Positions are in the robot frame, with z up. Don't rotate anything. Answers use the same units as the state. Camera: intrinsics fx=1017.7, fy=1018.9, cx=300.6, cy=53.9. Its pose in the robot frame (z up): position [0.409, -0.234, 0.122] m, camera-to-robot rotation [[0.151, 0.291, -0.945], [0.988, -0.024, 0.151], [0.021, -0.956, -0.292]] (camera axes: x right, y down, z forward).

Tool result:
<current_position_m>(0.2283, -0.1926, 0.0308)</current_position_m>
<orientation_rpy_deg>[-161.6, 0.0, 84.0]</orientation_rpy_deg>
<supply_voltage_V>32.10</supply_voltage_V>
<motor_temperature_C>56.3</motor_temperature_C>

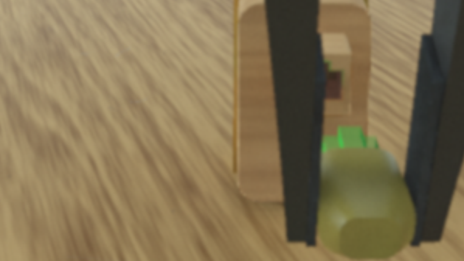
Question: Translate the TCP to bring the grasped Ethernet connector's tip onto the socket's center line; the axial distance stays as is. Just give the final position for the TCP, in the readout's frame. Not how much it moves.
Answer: (0.2277, -0.1982, 0.0366)
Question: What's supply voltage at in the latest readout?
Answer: 32.10 V
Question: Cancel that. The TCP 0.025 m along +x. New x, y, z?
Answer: (0.2533, -0.1926, 0.0308)
